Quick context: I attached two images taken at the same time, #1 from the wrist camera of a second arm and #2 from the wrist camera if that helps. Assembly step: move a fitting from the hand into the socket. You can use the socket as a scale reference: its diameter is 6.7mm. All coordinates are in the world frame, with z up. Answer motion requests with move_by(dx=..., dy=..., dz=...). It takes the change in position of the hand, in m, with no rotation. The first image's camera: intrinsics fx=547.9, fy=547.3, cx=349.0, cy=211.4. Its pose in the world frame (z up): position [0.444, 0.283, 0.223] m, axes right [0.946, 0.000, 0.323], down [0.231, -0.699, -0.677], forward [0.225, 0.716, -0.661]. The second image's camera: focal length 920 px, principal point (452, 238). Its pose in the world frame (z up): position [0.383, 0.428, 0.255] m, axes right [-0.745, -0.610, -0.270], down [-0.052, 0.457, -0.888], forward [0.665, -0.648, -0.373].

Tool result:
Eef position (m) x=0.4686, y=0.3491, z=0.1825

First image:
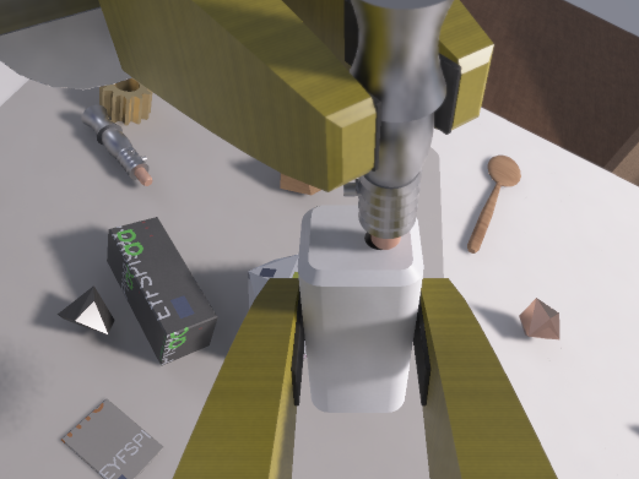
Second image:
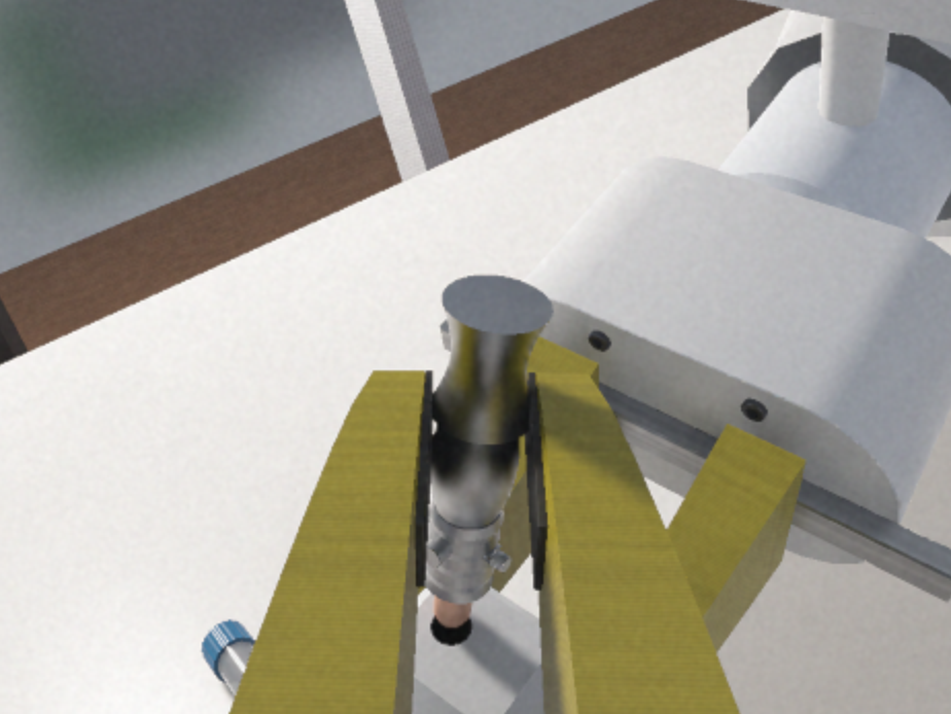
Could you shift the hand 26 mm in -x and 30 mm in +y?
move_by(dx=-0.0260, dy=0.0300, dz=0.0000)
